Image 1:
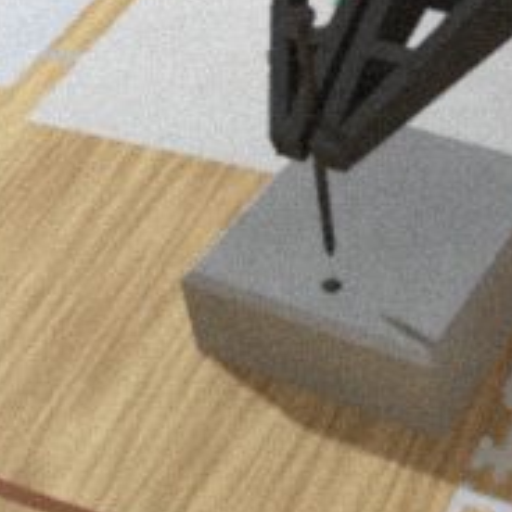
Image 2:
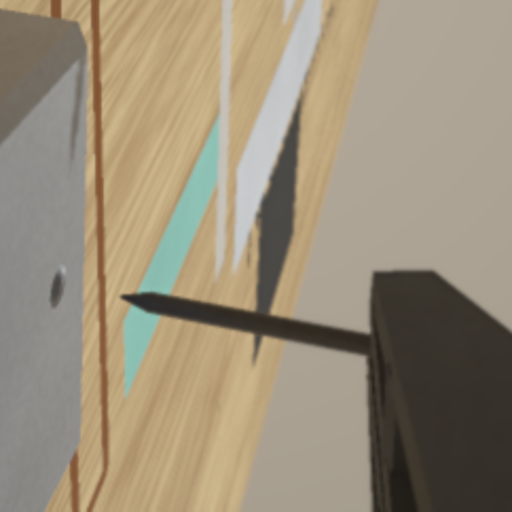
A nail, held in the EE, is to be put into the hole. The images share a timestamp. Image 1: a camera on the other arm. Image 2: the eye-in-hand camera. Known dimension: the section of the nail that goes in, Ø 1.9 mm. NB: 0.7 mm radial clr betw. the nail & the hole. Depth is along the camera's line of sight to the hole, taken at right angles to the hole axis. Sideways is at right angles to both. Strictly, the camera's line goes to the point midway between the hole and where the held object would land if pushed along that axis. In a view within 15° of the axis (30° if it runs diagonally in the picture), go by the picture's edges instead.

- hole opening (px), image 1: (332, 285)
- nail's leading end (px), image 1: (331, 258)
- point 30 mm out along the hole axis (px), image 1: (309, 140)
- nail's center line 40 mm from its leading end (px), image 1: (306, 58)
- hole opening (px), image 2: (58, 286)
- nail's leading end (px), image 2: (119, 296)
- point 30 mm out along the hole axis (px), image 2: (386, 366)
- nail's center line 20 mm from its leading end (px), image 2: (341, 339)
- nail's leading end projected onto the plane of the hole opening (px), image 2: (58, 281)
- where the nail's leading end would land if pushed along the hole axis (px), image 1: (335, 285)
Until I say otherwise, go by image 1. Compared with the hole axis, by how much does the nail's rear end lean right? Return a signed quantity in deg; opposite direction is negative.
1
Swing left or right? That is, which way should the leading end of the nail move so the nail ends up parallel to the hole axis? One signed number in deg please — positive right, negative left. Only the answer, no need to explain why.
1
